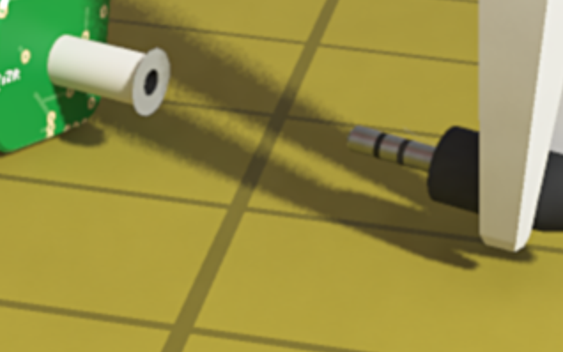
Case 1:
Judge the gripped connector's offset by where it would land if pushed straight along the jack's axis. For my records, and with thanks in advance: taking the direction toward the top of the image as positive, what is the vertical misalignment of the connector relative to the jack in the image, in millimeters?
-1 mm
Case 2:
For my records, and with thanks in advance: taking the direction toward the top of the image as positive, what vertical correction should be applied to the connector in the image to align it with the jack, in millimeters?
+1 mm
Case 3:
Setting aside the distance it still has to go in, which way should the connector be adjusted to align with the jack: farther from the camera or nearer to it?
Nearer
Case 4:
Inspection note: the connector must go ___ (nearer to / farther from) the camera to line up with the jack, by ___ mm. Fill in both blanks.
Nearer to, 2 mm
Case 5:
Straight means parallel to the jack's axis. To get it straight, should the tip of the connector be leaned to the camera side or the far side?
Lean it 2° to the camera side.
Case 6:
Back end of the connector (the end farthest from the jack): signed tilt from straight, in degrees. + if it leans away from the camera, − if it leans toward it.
-2°
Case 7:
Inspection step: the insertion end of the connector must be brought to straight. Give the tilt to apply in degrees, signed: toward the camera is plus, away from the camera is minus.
2°
